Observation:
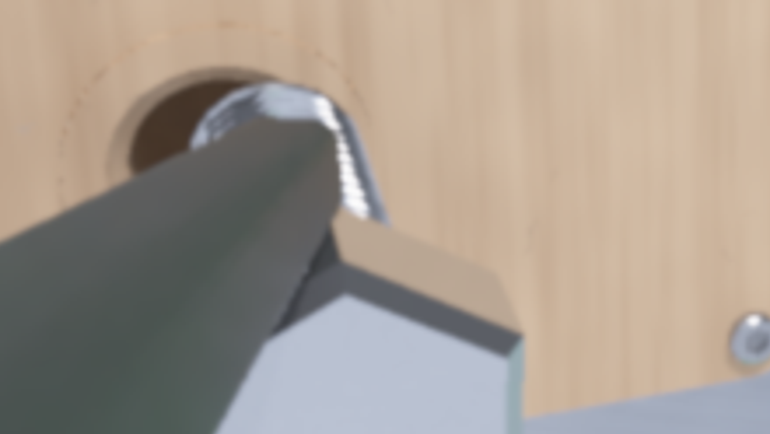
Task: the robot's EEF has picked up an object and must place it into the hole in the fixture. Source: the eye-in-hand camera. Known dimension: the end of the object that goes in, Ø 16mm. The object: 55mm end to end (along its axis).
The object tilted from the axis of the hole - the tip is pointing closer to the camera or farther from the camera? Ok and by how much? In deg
0°
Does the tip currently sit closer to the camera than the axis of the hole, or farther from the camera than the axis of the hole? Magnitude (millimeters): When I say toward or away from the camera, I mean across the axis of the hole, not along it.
Closer, 0.2 mm
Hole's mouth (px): [222, 166]
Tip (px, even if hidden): [276, 155]
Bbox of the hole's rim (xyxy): [128, 86, 312, 245]
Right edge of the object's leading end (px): [353, 140]
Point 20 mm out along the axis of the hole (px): [237, 257]
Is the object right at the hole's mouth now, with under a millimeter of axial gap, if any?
Yes
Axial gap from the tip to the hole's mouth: 0.1 mm
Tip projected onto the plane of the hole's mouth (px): [276, 154]
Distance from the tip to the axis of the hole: 4.9 mm
